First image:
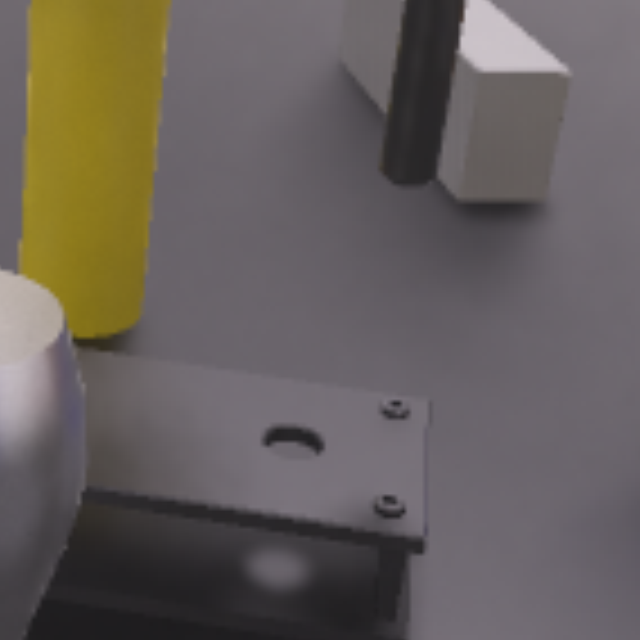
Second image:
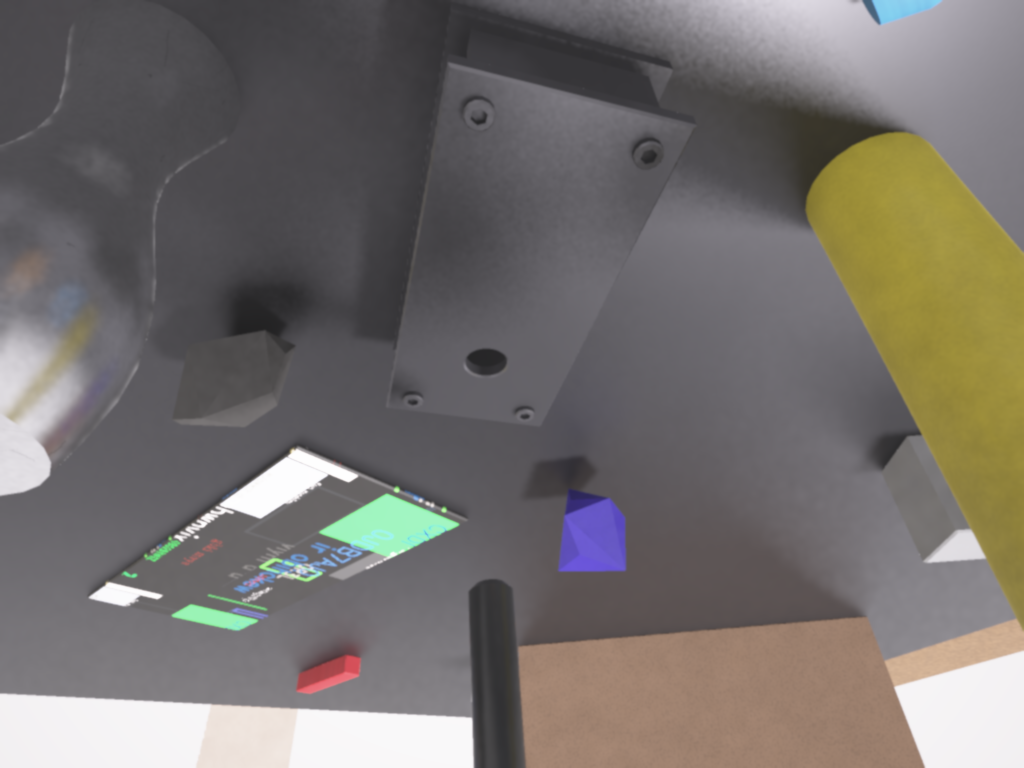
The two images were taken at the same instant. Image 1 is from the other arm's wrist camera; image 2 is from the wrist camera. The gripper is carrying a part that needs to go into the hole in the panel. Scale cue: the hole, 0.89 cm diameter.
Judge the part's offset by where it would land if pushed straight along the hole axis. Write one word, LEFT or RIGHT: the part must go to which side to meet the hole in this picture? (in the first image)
LEFT
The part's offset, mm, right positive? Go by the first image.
11 mm
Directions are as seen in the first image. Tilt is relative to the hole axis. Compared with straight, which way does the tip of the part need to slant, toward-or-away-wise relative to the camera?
Away from the camera
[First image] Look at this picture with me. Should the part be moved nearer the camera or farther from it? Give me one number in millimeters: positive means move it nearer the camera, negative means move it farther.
+3 mm
